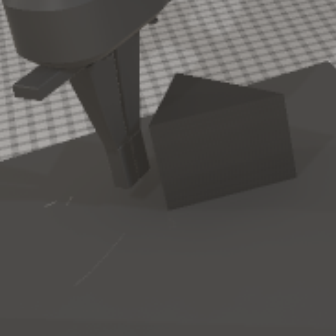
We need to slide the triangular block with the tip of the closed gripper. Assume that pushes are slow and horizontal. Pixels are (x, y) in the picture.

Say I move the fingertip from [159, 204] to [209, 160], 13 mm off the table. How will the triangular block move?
It slides, and turns clockwise by about 35° (seen from above).
